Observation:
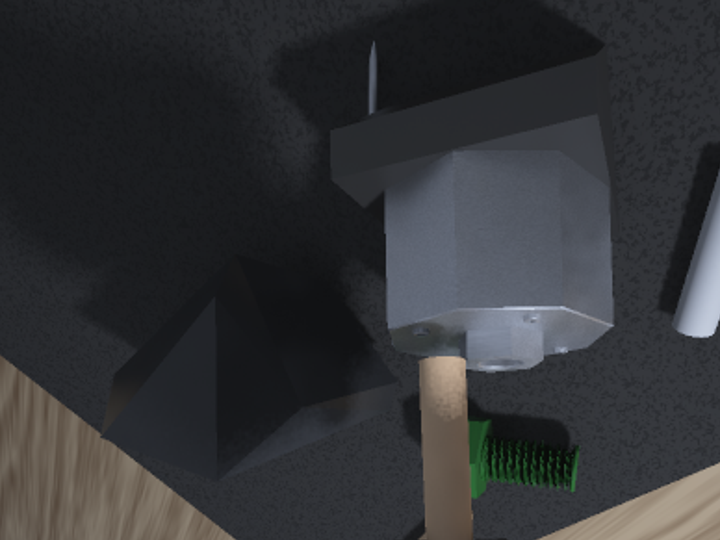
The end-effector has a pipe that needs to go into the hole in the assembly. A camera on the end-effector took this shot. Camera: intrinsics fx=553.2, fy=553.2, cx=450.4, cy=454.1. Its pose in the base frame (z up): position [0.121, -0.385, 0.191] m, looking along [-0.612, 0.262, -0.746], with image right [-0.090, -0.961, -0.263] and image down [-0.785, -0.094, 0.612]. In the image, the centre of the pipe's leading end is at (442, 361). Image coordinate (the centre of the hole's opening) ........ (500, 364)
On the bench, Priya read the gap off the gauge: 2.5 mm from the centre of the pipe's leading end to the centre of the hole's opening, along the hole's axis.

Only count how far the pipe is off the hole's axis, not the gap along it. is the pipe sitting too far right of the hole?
no

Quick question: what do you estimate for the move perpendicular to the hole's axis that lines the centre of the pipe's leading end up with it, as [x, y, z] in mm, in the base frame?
[-13.1, -10.4, -18.1]

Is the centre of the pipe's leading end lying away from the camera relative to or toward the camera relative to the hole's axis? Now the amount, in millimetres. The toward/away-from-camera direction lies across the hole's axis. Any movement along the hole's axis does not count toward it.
Unclear from this view: somewhere between 27 mm toward and 16 mm toward. I'd look again from closer, or from another side.

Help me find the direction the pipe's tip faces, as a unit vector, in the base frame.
[0.77, 0.14, -0.62]

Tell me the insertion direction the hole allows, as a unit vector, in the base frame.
[0.77, 0.12, -0.63]

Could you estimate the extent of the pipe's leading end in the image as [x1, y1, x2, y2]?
[418, 356, 465, 365]

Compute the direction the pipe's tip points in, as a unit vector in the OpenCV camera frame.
[-0.04, -1.00, 0.03]

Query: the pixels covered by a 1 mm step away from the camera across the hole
0.7

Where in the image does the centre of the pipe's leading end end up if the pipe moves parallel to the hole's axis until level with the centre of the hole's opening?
(441, 351)
